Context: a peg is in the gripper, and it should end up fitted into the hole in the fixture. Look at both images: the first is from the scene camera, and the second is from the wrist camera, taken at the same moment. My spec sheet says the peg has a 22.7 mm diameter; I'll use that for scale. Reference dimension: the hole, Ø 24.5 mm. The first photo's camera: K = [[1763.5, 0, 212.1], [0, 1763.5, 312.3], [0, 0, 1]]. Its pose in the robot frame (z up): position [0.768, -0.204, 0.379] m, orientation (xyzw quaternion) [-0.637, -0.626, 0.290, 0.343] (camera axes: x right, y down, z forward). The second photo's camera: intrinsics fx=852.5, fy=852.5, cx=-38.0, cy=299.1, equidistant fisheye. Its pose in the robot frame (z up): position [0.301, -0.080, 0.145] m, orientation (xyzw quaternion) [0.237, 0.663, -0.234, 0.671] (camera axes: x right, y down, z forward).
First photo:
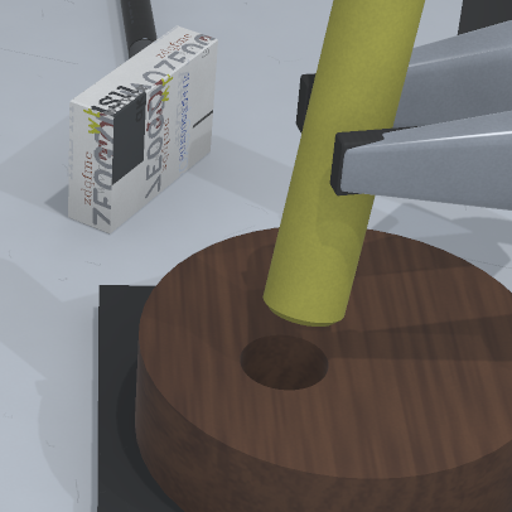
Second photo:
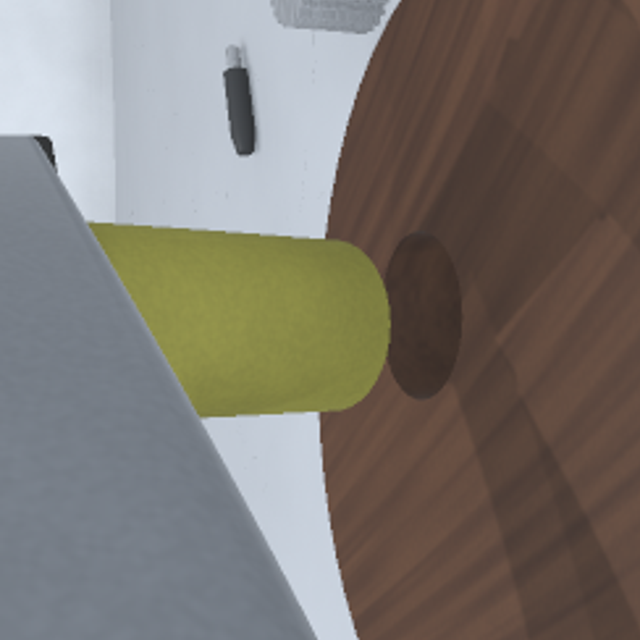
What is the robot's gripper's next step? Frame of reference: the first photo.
Tilt the peg's rear end 7.0° left and 15.7° to the near side, pivoting on its tip. Move the peg 3.4 mm left and 3.5 mm to the near side. Then slide it straight in.
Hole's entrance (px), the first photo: [284, 362]
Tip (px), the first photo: [302, 312]
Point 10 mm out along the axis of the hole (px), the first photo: [287, 333]
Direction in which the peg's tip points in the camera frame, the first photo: [-0.21, 0.91, 0.36]
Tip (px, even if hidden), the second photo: [342, 325]
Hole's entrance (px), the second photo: [418, 315]
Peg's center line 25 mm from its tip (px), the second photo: [188, 323]
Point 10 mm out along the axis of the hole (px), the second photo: [359, 316]
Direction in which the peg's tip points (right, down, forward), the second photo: [0.96, 0.02, 0.29]
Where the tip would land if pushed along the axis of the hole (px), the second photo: [434, 324]
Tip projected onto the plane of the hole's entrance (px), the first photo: [297, 355]
